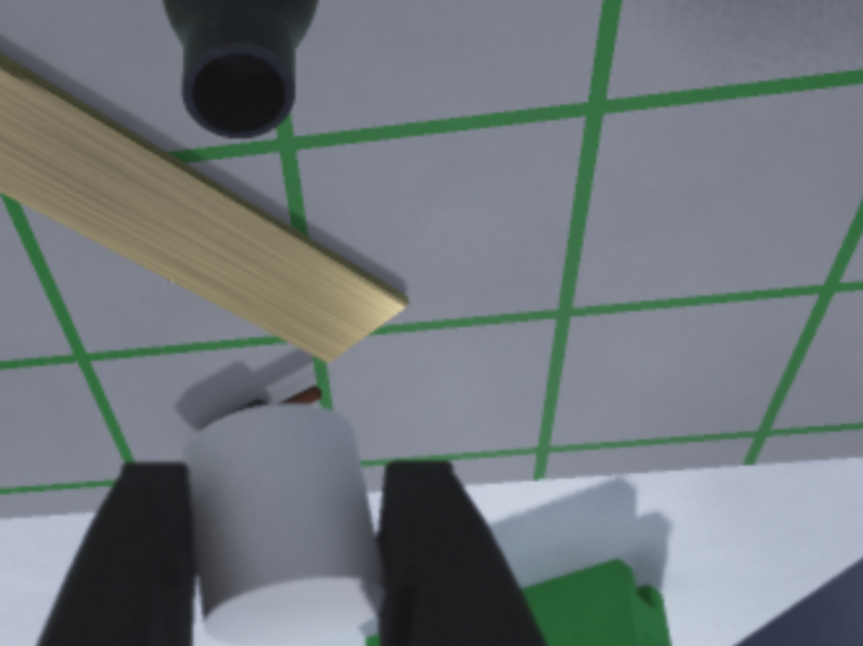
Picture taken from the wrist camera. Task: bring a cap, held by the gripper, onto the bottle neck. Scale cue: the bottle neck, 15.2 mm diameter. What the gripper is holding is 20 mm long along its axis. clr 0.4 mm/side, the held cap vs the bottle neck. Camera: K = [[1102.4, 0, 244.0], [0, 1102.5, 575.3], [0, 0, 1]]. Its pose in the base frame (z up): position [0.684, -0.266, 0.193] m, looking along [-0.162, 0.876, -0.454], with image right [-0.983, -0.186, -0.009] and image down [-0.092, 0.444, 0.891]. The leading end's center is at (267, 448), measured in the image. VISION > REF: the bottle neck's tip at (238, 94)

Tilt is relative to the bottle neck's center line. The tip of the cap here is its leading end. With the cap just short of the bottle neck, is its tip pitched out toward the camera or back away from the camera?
Out toward the camera
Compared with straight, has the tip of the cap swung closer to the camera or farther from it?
closer
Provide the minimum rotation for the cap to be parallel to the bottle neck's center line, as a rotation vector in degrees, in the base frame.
[3, 10, 0]
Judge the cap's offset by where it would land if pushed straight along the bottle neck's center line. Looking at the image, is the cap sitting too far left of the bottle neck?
No
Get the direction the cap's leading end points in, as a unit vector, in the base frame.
[0.17, -0.06, -0.98]
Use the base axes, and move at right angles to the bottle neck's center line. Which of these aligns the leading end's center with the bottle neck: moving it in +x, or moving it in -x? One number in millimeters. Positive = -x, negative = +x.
-3.9
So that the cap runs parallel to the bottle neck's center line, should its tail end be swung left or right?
left
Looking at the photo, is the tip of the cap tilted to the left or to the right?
To the left.
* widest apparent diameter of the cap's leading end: 175 px
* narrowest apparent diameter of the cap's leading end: 83 px
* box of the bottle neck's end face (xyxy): [181, 44, 295, 140]
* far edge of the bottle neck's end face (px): (239, 140)
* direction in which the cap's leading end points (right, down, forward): [-0.14, -0.92, 0.37]
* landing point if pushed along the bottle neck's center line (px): (267, 98)
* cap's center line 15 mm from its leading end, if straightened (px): (267, 569)
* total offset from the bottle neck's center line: 3.9 mm
